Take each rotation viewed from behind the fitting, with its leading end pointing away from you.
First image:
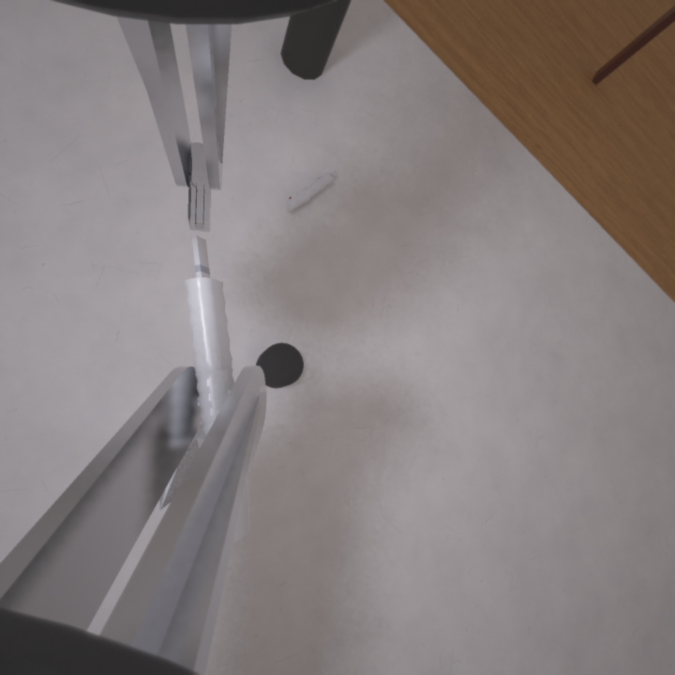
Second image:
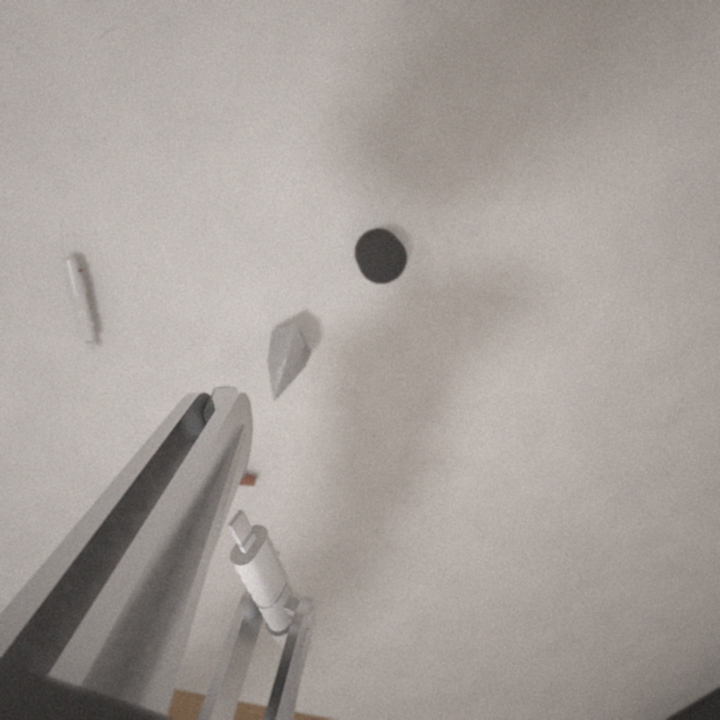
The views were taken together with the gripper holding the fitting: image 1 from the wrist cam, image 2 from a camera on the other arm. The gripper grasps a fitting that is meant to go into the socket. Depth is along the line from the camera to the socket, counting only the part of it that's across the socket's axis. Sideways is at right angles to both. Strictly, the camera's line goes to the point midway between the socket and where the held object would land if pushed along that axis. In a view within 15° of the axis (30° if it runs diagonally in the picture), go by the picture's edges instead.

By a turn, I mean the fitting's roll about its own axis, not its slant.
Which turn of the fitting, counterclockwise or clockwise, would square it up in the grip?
Clockwise
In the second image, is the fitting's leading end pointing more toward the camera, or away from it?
Toward
